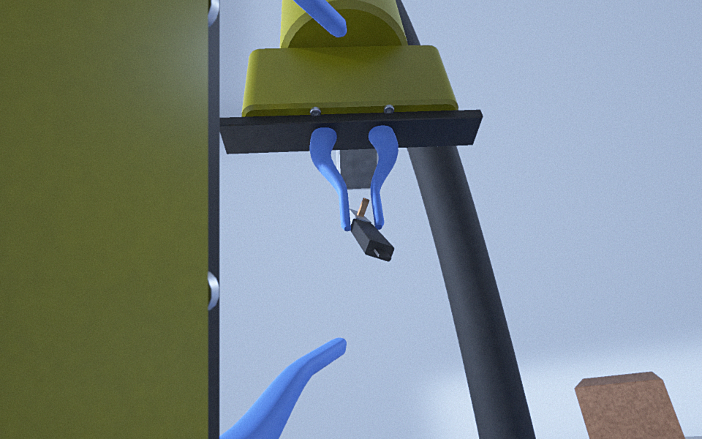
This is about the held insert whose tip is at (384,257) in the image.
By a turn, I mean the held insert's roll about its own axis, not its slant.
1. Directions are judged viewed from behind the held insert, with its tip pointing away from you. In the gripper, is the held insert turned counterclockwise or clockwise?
counterclockwise
